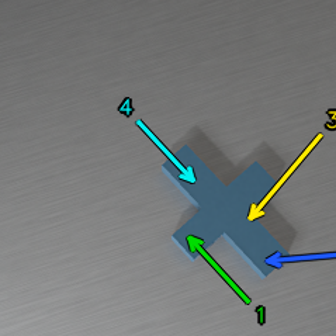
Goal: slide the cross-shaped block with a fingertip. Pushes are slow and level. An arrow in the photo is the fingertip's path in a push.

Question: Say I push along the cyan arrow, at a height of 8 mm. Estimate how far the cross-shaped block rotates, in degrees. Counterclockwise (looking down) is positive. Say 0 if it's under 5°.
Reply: 0
